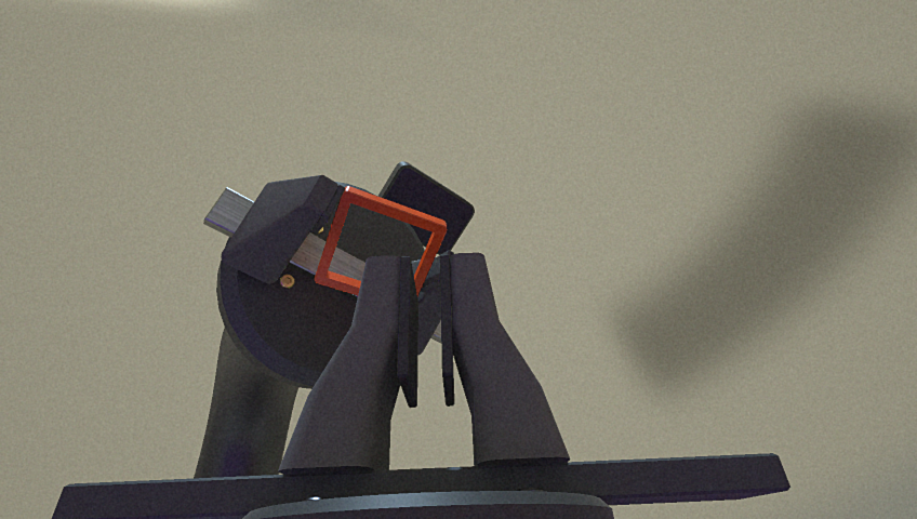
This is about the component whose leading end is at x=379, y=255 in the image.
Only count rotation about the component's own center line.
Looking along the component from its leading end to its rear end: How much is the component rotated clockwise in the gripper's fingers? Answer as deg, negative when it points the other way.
-13
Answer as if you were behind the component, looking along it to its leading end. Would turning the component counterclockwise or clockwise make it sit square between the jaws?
counterclockwise
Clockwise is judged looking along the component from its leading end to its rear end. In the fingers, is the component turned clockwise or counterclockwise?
counterclockwise
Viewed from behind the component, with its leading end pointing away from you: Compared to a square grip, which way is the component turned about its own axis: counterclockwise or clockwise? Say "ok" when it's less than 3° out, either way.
clockwise
